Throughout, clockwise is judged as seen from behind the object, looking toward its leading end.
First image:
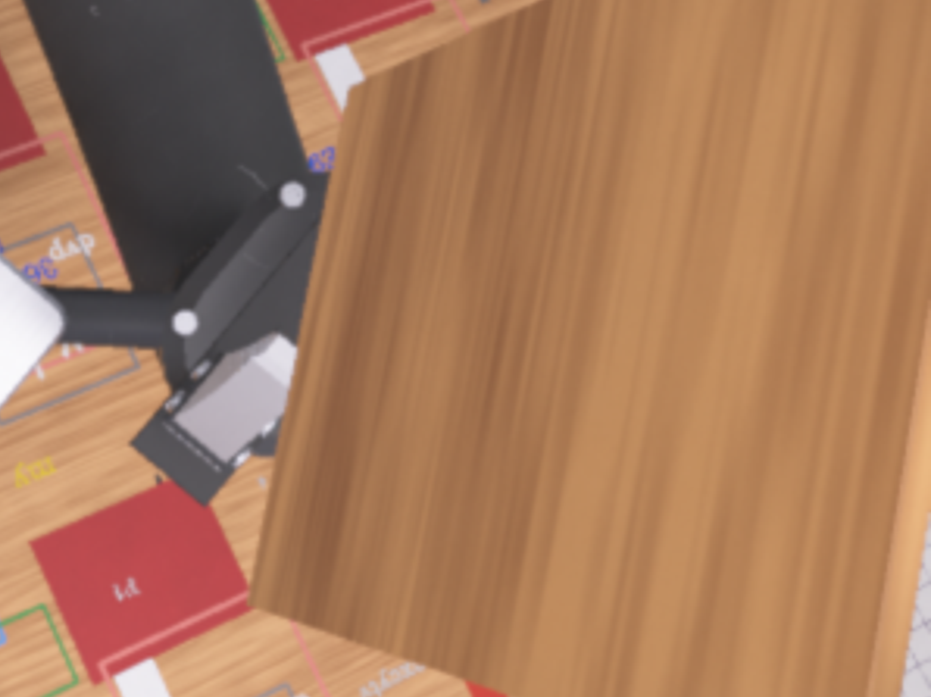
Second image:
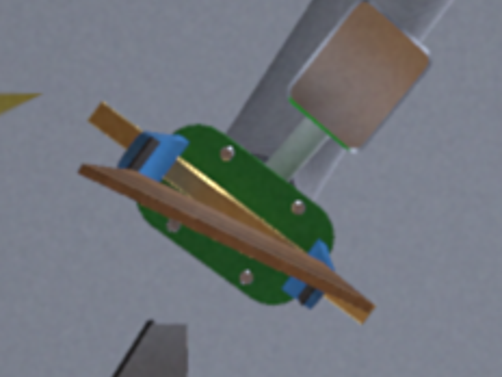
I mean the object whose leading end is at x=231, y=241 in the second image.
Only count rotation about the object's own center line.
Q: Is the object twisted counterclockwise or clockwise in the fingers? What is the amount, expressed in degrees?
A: Clockwise, 11°
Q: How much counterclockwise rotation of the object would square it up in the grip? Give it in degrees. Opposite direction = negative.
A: 11
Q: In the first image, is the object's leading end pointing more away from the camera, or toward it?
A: Away
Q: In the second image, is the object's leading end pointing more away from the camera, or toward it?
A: Toward
